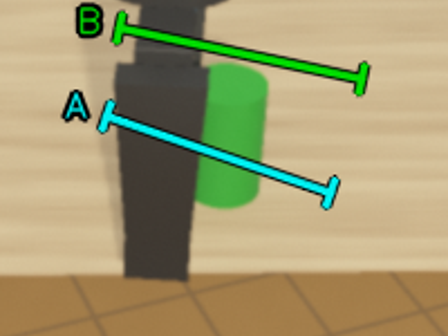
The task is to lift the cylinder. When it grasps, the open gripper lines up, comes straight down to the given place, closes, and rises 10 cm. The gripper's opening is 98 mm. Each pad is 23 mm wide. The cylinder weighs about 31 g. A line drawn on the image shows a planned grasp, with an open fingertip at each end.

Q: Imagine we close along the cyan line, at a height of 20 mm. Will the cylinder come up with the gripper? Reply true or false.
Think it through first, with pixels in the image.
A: Open fingertips: (106, 116) and (330, 192)
Way in: clear.
The fingers overlap it by 29 mm from their tips.
Width at the pads: 29 mm
Once gripped, the pads press on it head-on.
Weight: about 31 g
Center of mass: (225, 136), 7 mm horizontally from the middle of where it's gripped
The pads can hold that.
Answer: true
